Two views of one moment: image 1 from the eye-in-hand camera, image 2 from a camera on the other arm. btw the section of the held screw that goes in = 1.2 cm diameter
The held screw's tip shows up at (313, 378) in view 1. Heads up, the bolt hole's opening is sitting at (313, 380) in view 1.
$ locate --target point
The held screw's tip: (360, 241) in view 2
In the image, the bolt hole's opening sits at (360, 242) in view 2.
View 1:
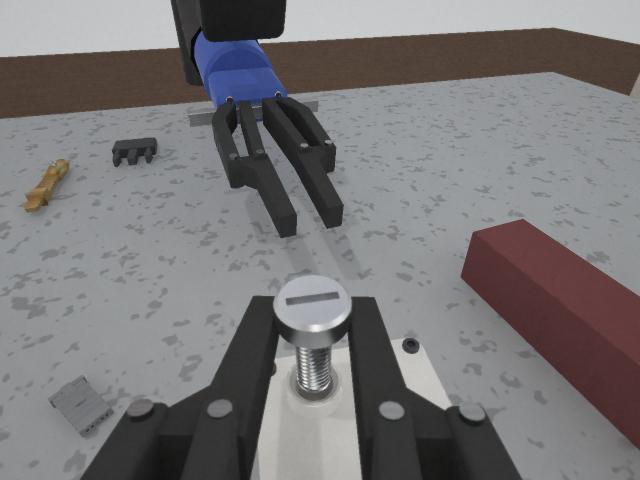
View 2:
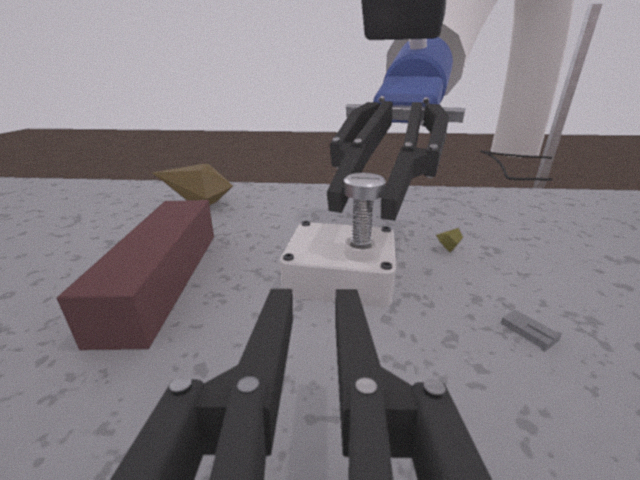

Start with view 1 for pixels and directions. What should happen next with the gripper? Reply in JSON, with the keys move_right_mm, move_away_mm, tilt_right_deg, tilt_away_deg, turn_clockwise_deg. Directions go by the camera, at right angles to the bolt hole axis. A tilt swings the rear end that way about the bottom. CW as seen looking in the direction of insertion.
{"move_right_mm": 0.0, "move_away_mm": 0.0, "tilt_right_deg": 0, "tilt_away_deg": 0, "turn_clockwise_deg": 0}
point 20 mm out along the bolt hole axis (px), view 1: (313, 342)
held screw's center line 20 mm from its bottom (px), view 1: (313, 340)
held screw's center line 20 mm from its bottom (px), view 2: (362, 210)
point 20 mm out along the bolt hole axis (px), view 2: (362, 211)
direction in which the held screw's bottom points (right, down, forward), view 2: [0.00, 0.89, 0.45]
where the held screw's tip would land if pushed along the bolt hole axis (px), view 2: (360, 242)
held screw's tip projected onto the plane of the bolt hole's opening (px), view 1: (313, 380)
